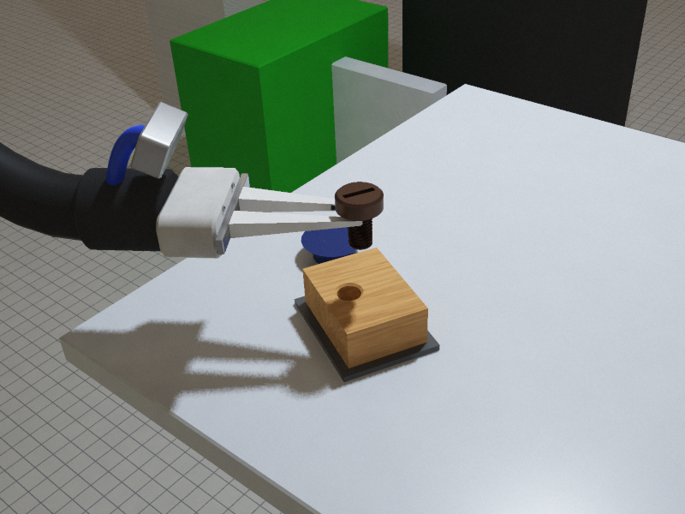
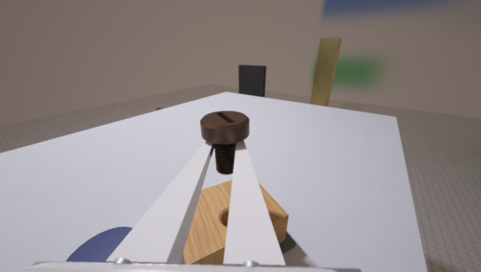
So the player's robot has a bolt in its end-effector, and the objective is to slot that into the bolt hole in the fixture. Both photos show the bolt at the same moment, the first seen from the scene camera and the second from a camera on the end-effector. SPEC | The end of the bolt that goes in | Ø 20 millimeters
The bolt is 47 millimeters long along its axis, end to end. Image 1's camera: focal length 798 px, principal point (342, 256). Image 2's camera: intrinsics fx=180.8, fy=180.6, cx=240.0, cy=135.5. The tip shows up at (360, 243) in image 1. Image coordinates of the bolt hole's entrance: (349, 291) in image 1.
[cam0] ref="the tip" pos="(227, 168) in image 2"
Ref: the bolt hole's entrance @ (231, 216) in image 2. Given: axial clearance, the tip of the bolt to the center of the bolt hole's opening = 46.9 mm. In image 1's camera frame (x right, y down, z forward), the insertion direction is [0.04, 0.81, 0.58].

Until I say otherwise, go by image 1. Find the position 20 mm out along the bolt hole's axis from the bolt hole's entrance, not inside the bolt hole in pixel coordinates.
(348, 272)
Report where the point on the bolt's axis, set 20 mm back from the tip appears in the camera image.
(359, 222)
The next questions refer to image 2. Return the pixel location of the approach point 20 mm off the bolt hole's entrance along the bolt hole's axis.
(231, 200)
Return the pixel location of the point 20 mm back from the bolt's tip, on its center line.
(226, 148)
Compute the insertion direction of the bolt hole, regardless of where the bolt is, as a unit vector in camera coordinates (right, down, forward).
[0.01, 0.90, 0.43]
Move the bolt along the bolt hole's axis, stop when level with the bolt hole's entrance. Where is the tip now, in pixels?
(229, 207)
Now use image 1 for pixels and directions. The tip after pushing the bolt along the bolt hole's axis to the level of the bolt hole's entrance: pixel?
(362, 289)
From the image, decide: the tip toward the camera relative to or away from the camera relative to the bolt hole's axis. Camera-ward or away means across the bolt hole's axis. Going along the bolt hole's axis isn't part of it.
away
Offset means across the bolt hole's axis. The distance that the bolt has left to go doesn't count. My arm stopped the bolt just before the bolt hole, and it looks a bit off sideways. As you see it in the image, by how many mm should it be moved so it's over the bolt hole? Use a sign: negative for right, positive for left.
+11 mm
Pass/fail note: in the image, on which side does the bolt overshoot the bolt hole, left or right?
Right
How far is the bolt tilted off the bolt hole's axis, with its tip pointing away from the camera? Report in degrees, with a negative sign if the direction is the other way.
0.0
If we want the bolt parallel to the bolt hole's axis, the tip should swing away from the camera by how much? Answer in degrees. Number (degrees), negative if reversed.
0.0
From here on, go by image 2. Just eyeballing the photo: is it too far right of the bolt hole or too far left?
It's too far left.
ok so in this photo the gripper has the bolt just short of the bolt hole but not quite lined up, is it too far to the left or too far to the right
too far to the left
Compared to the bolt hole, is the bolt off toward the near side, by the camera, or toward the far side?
Toward the far side, 11 mm.
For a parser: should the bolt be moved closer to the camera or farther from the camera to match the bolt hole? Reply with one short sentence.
It should be moved closer to the camera.
